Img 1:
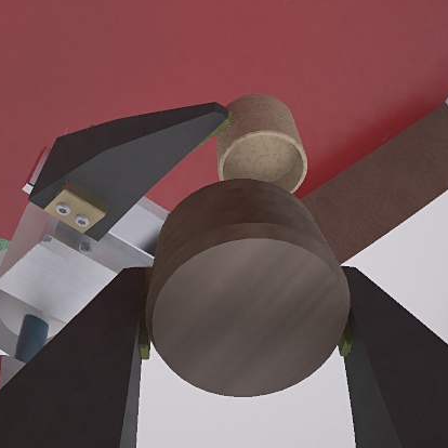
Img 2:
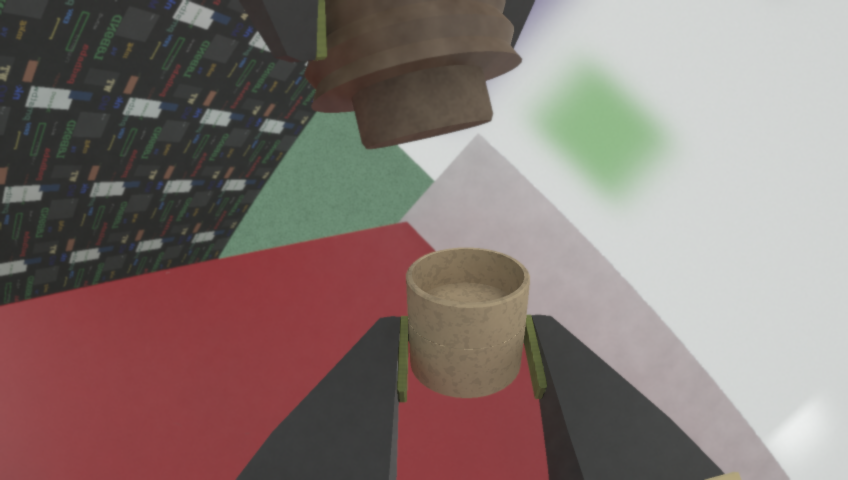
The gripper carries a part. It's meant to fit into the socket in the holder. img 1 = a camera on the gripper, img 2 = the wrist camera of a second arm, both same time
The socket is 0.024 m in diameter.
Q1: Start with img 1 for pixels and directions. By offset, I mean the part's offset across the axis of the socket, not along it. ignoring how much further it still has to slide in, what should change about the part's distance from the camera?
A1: make it farther

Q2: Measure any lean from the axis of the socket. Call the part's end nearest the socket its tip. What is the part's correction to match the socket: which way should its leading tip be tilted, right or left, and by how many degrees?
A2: Right, 3 degrees

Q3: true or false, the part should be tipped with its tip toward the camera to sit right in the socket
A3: true

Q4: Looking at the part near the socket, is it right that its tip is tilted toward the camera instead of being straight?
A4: No

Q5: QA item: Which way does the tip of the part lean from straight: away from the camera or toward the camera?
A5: The tip leans 18° away from the camera.

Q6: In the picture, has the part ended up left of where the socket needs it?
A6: Yes
